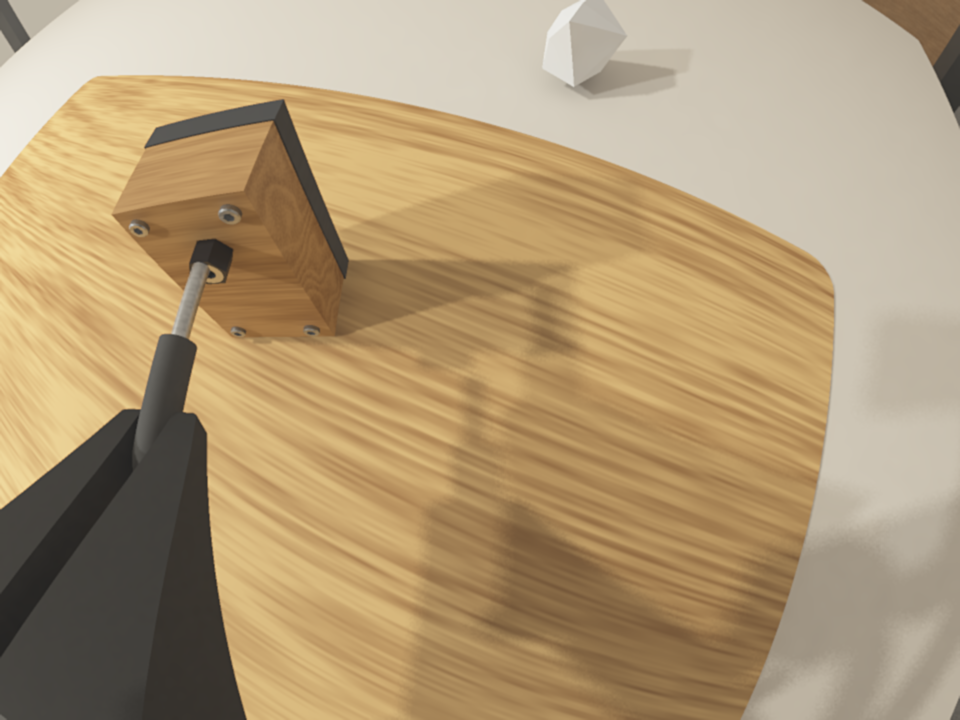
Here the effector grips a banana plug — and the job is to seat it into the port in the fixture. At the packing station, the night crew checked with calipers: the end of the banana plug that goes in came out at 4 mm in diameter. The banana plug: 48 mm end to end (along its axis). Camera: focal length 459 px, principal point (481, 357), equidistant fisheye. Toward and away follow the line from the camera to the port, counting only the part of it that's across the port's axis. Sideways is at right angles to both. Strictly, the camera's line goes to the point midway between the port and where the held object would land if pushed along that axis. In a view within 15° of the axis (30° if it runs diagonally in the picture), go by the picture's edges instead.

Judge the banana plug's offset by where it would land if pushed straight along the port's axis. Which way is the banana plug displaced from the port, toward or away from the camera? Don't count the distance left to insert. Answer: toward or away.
toward

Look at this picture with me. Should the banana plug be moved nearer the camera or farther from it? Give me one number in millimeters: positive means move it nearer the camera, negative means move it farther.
-5.2 mm

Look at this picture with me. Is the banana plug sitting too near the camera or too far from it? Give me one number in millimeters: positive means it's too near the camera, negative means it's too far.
+5.2 mm

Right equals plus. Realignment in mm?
1.7 mm

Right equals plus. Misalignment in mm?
-1.7 mm

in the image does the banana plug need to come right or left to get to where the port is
right
